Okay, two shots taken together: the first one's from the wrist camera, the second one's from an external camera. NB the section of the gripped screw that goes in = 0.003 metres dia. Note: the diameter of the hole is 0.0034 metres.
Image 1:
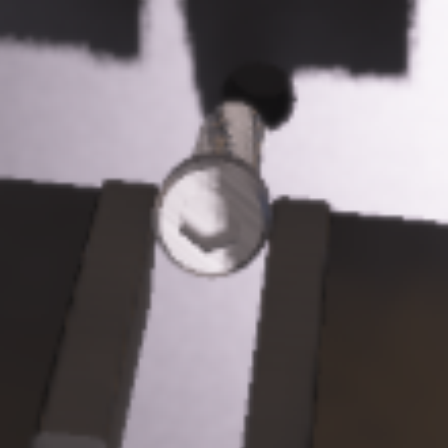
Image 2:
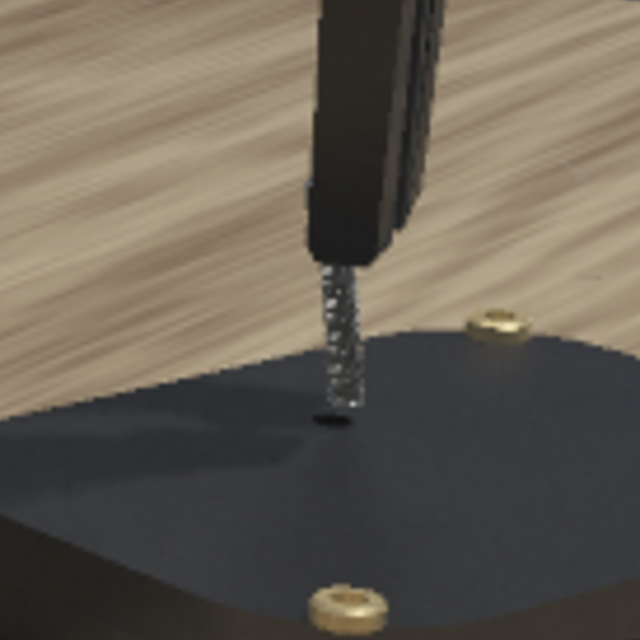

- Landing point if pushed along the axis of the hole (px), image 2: (344, 425)
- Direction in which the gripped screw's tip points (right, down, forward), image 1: [0.03, -0.02, 1.00]
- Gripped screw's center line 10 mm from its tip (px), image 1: (221, 179)
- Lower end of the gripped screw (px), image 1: (233, 134)
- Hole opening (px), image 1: (258, 98)
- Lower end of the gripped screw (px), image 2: (346, 403)
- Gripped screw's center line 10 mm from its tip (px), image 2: (338, 280)
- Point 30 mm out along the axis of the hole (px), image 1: (218, 370)
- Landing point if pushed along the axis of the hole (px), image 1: (235, 120)
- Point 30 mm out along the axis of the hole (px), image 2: (368, 47)

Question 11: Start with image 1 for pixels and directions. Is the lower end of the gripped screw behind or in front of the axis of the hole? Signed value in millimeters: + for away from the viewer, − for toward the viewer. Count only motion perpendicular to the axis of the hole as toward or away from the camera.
+1

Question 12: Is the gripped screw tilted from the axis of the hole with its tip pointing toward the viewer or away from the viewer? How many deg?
Away, 9.1°

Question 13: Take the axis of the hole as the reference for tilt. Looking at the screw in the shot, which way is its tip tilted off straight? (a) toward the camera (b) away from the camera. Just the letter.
b
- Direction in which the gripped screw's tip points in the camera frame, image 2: [0.12, 0.90, 0.42]
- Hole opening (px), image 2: (332, 420)
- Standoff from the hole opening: 2 mm
